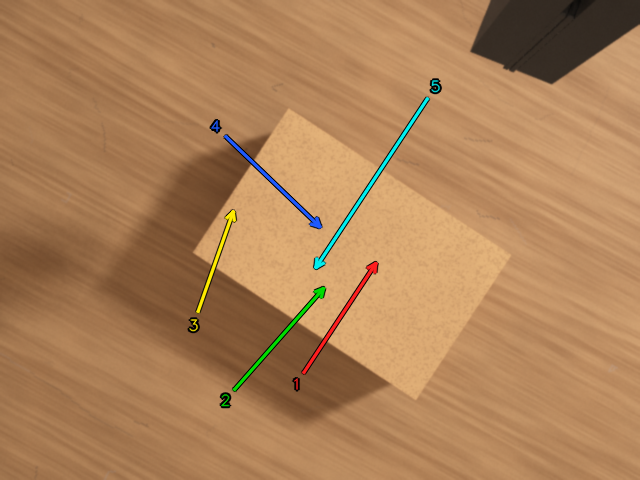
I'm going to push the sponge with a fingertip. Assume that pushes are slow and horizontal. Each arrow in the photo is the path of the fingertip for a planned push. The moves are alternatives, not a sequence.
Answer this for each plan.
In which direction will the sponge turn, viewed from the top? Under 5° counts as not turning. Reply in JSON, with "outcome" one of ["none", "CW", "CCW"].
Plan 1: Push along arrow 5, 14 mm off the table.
{"outcome": "CCW"}
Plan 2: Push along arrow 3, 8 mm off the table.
{"outcome": "CW"}
